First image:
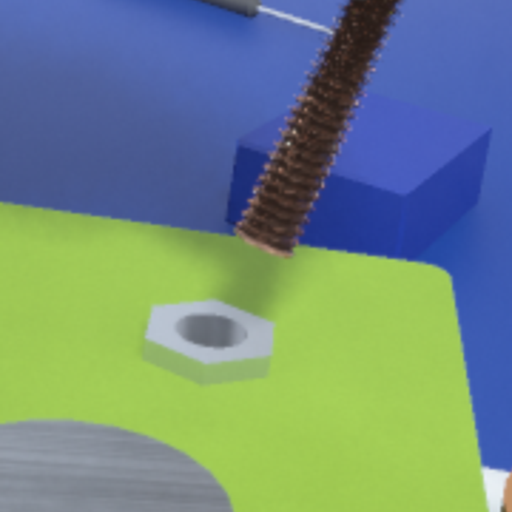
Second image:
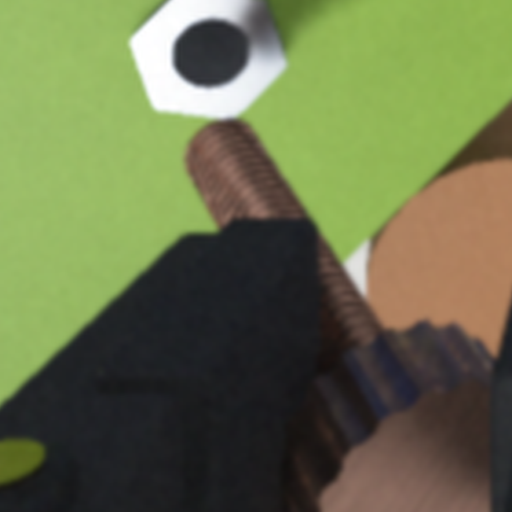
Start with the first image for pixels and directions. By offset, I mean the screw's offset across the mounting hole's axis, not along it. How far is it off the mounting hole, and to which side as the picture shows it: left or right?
4.5 mm to the right

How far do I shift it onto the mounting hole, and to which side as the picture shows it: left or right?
4.5 mm to the left

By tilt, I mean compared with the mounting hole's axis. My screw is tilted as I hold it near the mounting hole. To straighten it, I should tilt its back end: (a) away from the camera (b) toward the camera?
b

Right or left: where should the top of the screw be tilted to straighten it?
left

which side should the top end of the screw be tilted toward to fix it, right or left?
left

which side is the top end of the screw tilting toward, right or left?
right

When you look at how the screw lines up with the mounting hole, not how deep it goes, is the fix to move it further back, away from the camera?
Yes

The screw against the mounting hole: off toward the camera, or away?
toward the camera
